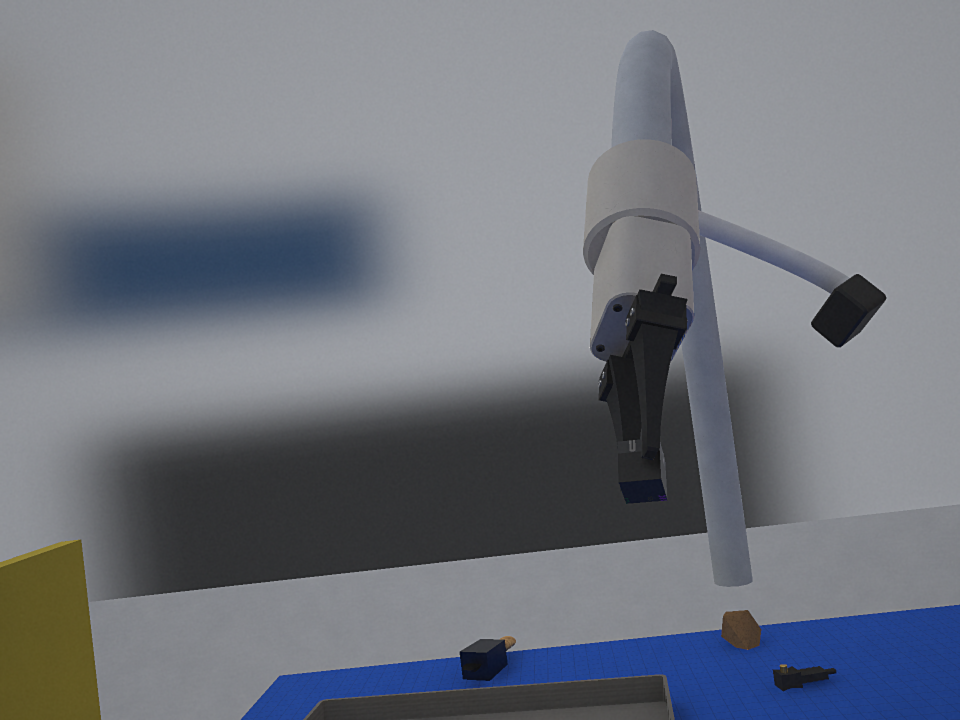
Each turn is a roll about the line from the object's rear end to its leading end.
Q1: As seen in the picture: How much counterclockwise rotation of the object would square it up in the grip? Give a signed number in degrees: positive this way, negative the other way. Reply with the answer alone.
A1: -27
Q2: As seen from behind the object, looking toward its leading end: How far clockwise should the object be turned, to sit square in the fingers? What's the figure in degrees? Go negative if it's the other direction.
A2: -27
